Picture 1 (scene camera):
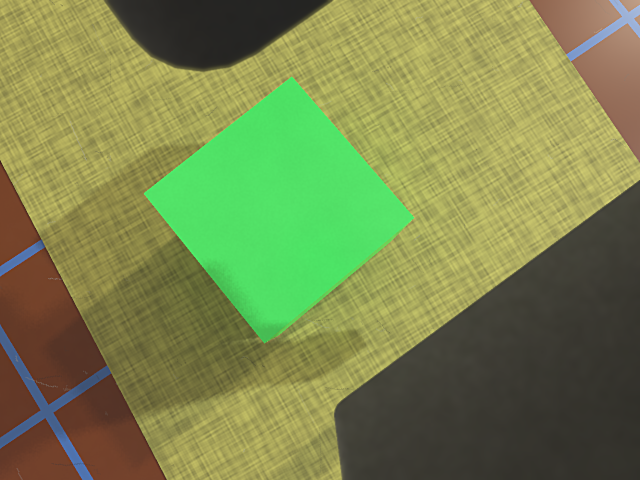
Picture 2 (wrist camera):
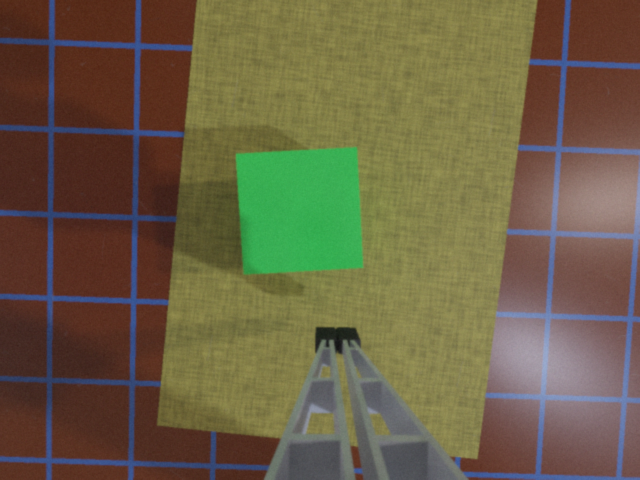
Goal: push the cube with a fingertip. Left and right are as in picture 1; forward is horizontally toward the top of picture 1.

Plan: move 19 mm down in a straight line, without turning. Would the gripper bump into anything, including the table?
No.
